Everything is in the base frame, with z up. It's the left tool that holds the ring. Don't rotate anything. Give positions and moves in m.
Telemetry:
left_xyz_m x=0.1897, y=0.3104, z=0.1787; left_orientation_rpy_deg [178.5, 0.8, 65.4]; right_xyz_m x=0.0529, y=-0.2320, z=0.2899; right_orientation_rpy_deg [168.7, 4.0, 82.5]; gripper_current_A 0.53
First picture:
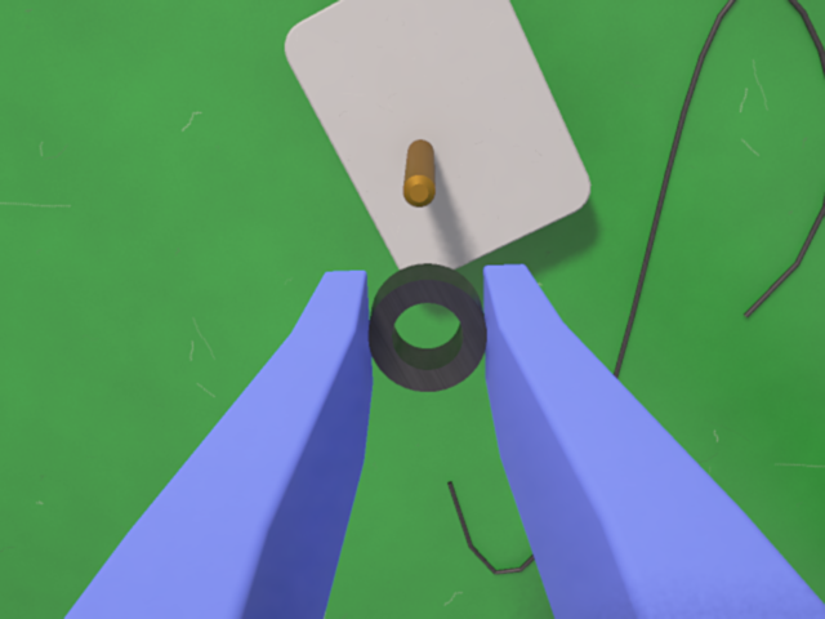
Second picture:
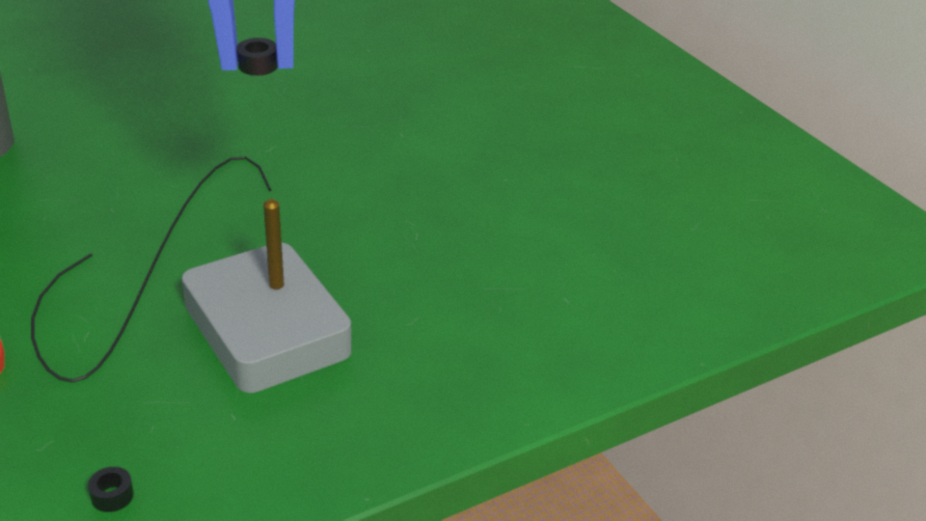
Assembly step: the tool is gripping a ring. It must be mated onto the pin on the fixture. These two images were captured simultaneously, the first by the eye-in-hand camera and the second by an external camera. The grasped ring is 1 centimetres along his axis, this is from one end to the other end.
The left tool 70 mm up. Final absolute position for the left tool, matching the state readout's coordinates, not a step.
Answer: x=0.1897, y=0.3104, z=0.2487

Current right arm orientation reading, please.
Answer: [168.7, 4.0, 82.5]
